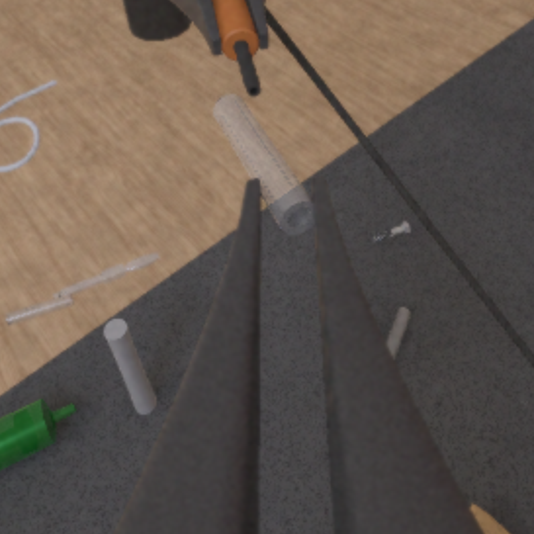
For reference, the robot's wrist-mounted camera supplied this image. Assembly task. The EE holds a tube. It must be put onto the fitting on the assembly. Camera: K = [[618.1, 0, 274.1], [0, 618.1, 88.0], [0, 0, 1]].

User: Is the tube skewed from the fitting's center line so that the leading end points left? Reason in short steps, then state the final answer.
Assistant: Leading end at (228, 108)
30 mm back along its center line: (277, 184)
If it were straight, that would be at (248, 196)
The difference has a component of 30.8 px right
At about 5.09 px/mm, that's 30.8 / 5.09 = 6.1 mm
Its tail end leans asin(6.1 / 30) = 12° that way, so its leading end points left
Answer: yes
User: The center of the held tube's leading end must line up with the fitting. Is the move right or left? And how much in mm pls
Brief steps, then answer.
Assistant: Leading end at (228, 108), fitting at (254, 91)
Gap along the axis ≈ 0.9 mm
Pushed straight on, it lands at (228, 105)
Its miss has a component of 29.0 px left
Scale that way ≈ 4.24 px/mm
Offset = 29.0 / 4.24 = 6.8 mm
Answer: right, 6.8 mm
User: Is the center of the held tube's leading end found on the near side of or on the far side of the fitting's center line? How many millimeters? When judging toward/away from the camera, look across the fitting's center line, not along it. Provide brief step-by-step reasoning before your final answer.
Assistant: Leading end at (228, 108), fitting at (254, 91)
Gap along the axis ≈ 0.9 mm
Pushed straight on, it lands at (228, 105)
Its miss has a component of 7.5 px to the far side
Scale that way ≈ 3.44 px/mm
Offset = 7.5 / 3.44 = 2.2 mm
Answer: far side, 2.2 mm
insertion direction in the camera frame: [-0.19, -0.55, 0.81]
